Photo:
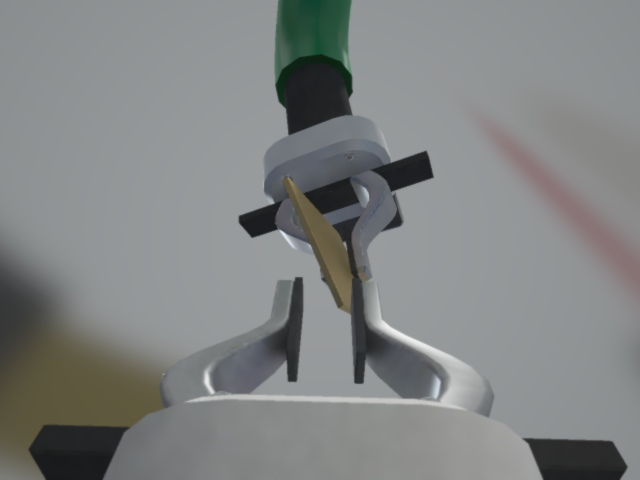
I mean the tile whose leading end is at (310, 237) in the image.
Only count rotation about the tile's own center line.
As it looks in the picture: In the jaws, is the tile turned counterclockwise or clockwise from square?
Counterclockwise
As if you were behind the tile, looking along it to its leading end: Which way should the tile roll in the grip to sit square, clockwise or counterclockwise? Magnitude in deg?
Counterclockwise, 11 degrees
